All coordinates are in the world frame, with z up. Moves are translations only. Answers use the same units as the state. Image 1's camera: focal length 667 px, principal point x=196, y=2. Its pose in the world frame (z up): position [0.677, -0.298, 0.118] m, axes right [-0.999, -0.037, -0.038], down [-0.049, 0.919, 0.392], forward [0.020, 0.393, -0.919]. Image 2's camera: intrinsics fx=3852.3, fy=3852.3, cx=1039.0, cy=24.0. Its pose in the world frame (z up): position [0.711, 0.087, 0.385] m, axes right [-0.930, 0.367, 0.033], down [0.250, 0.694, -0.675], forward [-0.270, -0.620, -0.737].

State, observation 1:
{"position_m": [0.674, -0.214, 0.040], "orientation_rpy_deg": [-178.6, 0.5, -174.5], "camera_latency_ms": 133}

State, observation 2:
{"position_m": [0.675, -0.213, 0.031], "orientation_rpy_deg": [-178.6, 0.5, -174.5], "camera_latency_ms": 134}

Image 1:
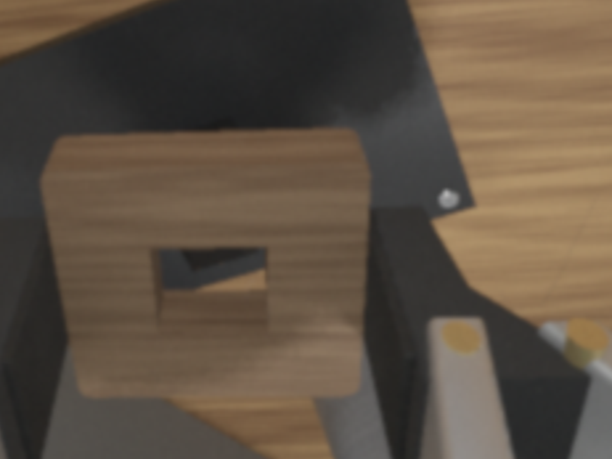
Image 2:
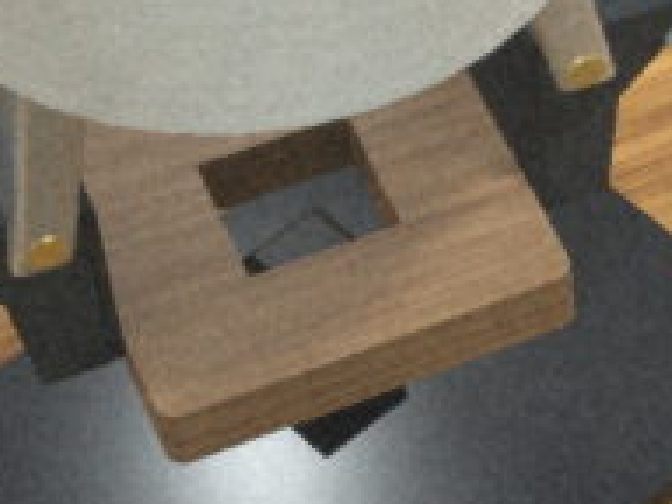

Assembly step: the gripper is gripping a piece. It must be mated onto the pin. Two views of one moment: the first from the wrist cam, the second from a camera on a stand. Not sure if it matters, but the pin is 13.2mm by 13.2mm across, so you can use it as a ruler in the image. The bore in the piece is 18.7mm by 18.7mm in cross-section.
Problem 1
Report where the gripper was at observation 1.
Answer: [0.674, -0.214, 0.040]
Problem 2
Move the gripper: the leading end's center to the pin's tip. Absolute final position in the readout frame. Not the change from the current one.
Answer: [0.675, -0.213, 0.029]
